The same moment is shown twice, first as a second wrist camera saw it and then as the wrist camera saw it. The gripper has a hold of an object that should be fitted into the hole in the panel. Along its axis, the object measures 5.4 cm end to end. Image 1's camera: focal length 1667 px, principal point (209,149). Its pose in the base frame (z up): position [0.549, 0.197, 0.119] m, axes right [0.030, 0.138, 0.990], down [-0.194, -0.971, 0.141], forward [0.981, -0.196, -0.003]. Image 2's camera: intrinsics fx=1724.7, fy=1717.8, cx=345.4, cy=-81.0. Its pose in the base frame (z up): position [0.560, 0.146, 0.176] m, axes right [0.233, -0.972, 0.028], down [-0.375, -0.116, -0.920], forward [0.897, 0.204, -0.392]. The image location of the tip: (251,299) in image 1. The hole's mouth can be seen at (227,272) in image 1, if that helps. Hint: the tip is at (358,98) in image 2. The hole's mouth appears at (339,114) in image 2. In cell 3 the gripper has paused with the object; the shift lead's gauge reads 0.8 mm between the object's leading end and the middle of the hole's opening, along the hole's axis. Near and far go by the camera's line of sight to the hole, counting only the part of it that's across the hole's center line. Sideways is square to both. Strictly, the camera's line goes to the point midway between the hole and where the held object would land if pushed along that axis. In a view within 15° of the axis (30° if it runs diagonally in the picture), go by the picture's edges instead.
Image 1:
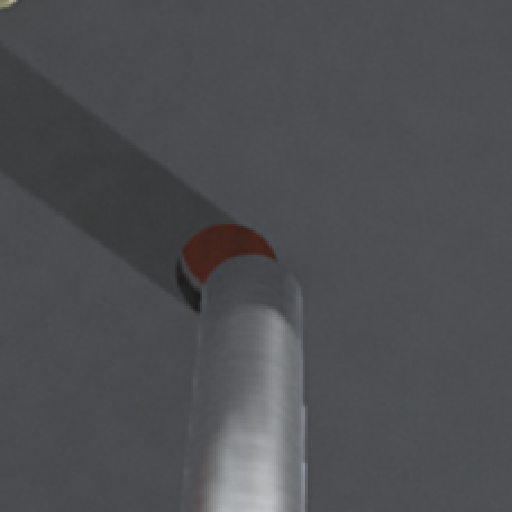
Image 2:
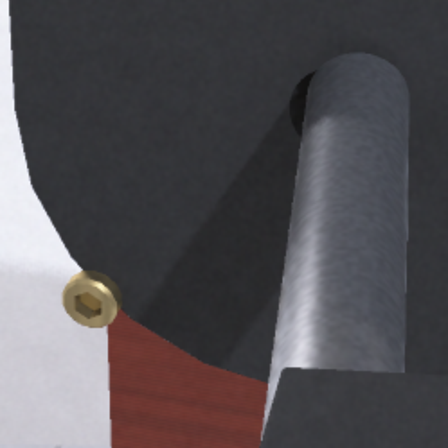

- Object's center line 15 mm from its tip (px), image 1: (246,420)
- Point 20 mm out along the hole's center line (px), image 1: (220,372)
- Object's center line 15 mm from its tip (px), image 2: (348,226)
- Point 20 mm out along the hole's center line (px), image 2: (252,290)
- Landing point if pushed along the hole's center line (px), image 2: (361,92)
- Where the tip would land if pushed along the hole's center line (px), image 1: (251,296)

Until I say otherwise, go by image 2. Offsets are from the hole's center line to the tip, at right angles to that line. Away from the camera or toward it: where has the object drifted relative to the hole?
Toward it

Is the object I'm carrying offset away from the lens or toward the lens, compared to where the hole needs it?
It's offset toward the lens.

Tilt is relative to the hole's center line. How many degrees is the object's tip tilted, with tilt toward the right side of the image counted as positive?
-10°

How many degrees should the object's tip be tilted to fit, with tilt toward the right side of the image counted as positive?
10°

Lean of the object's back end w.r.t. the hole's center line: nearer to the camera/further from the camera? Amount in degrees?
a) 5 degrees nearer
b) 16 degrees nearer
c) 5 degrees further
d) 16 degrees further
a

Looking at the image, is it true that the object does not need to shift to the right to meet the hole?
Yes
